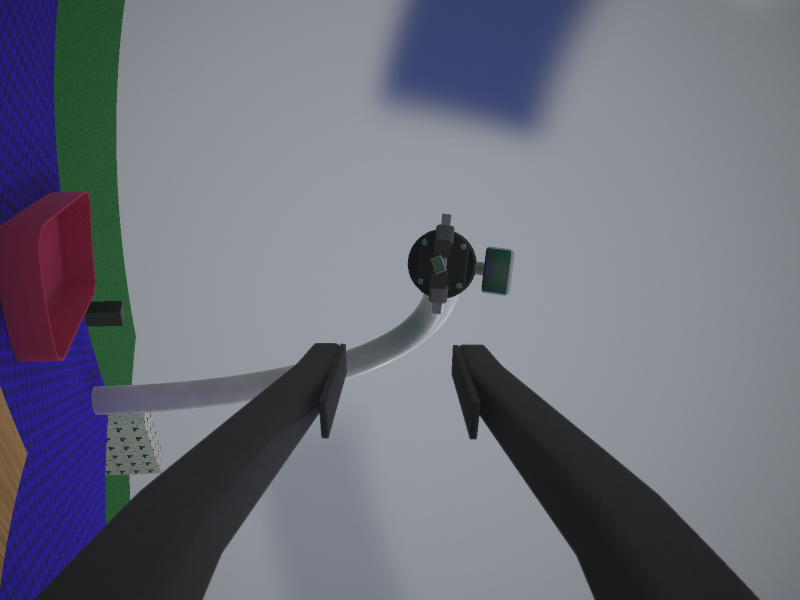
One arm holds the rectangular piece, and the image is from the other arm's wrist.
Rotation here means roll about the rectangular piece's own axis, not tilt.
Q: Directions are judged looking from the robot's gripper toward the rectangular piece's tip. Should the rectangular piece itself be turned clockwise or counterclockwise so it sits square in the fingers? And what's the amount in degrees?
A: Counterclockwise, 27 deg

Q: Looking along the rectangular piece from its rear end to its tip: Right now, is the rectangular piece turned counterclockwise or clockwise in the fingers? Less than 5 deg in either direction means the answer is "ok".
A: Clockwise

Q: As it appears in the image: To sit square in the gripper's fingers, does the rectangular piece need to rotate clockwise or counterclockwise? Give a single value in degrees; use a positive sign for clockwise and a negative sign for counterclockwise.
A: +27

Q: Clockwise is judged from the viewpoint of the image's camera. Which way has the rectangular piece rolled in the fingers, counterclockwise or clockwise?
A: Counterclockwise
